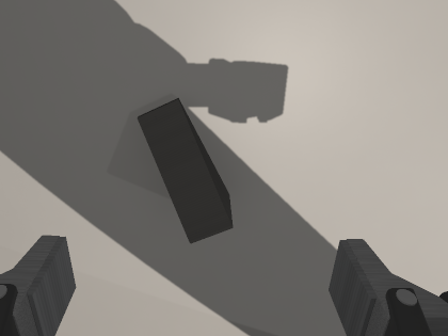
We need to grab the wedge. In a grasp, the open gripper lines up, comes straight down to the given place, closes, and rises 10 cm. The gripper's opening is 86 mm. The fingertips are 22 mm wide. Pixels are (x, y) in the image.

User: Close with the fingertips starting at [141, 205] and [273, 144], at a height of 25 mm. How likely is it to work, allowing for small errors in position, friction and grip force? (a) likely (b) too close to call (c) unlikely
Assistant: b
